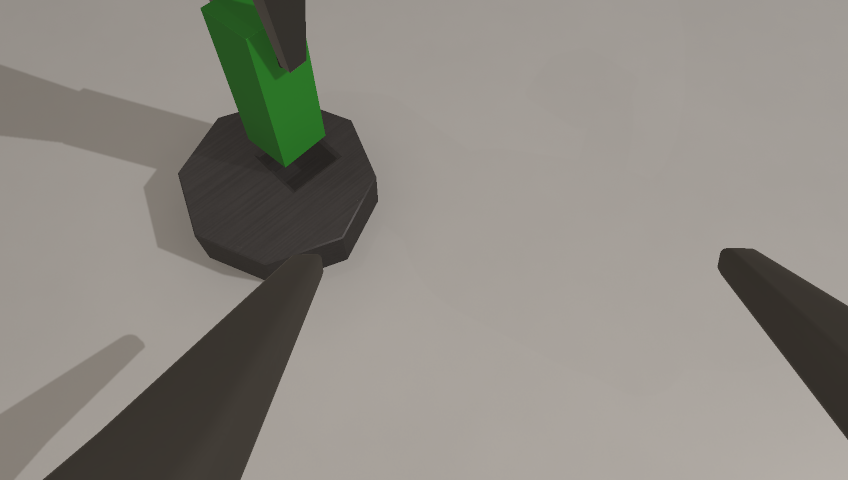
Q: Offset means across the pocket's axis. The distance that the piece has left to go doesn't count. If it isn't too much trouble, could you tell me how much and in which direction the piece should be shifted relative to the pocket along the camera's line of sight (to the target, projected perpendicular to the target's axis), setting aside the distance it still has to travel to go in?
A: 6 mm toward the camera
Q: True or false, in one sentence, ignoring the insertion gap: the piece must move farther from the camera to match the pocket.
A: False, it must not move farther from the camera.
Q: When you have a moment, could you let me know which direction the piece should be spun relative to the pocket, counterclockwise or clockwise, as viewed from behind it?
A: Clockwise
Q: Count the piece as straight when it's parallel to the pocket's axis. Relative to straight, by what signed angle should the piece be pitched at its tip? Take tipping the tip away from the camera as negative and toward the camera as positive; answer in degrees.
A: -4°
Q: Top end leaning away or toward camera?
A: away
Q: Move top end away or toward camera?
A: toward
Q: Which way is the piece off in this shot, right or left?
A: It's off to the left.
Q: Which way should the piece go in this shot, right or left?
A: It should go right.
